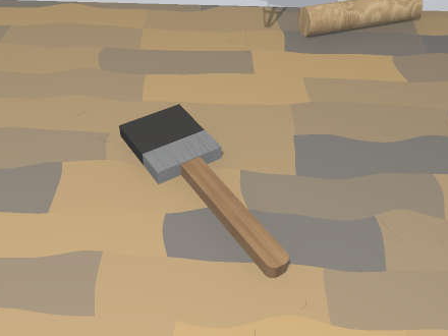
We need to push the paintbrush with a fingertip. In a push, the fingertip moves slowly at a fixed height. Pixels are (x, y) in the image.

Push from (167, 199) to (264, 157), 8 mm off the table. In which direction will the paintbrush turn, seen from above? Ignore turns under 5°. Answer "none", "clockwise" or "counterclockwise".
counterclockwise
